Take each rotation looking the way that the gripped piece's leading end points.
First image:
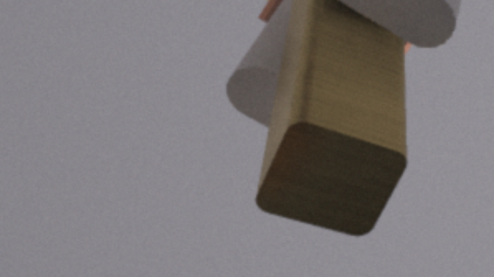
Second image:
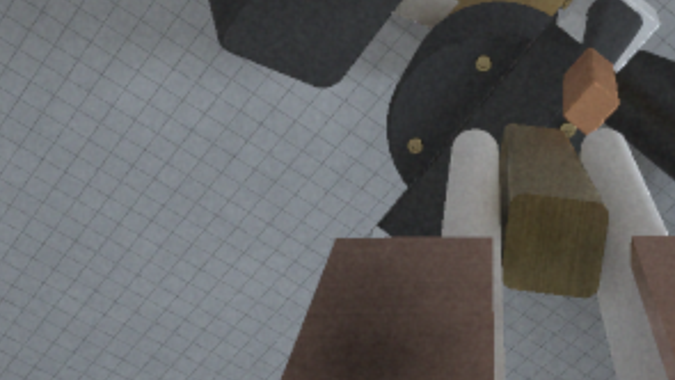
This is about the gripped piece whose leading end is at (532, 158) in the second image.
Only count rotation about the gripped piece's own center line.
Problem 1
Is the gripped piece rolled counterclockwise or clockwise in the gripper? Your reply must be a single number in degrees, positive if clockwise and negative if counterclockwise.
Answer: 8

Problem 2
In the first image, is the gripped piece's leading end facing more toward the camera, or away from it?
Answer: toward

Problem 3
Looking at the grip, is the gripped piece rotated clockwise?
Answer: yes
